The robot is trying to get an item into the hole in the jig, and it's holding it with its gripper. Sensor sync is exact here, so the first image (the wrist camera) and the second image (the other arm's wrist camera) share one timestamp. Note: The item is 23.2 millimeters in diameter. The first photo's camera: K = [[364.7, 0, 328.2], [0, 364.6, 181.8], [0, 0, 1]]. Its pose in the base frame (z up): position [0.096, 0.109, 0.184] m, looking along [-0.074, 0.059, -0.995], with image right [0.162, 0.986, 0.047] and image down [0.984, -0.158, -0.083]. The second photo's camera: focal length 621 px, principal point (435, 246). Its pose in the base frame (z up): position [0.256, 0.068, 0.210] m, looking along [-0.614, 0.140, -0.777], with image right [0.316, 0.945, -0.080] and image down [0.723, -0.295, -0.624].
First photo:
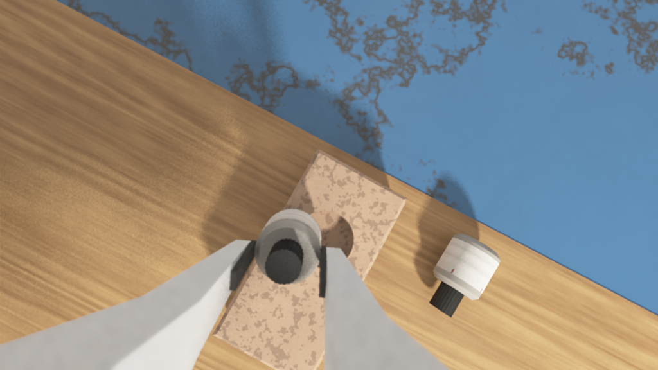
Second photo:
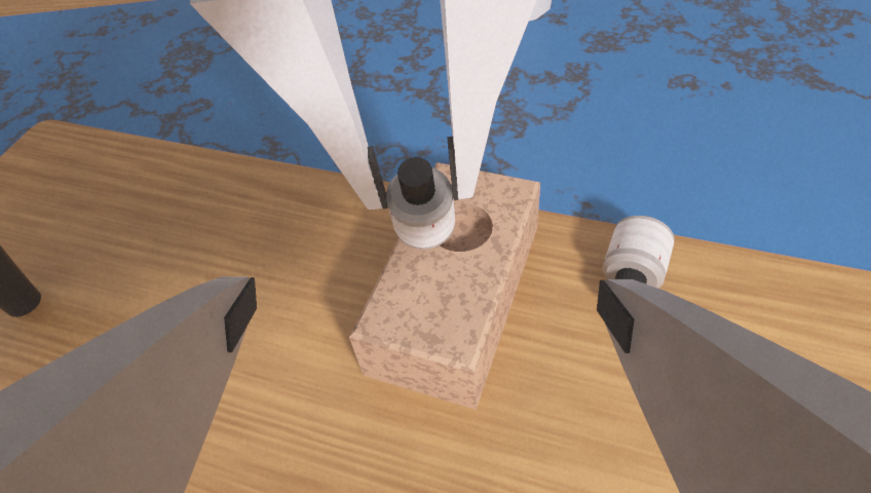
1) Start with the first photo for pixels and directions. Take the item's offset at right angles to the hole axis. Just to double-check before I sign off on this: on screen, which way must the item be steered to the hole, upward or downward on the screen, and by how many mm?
Downward, 1.9 mm
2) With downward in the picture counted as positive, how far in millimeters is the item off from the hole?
-1.9 mm
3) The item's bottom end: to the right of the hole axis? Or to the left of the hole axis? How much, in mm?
Left, 13.4 mm
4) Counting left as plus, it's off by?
13.4 mm
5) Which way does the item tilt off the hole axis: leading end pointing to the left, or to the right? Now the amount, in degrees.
Right, 2°
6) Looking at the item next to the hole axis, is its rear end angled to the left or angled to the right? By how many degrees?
Left, 2°
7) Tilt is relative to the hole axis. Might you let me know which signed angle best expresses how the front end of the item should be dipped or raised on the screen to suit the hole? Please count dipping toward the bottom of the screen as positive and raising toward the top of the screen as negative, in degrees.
+12°
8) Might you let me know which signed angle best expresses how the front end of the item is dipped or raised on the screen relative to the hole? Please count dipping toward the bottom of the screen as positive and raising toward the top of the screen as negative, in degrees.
-12°
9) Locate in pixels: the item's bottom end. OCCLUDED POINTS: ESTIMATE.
(292, 235)
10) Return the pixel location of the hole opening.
(325, 239)
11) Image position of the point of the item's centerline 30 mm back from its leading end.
(285, 260)
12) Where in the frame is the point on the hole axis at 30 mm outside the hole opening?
(328, 245)
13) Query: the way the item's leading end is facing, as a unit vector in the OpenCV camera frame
[-0.01, -0.13, 0.99]
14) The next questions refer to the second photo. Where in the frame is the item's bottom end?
(424, 223)
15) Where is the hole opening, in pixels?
(460, 226)
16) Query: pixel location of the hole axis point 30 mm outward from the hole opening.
(456, 170)
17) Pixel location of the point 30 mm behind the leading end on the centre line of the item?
(416, 181)
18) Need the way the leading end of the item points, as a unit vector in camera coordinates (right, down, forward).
[0.07, 0.44, 0.89]
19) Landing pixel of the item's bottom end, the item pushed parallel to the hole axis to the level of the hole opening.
(425, 229)
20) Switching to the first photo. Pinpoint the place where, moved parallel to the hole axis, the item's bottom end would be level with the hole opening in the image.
(293, 234)
